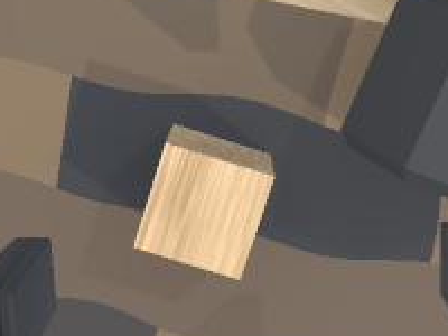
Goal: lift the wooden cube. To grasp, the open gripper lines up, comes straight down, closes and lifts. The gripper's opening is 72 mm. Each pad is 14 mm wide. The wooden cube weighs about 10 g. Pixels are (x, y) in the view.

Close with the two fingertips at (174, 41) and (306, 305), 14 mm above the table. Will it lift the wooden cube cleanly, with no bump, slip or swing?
No.
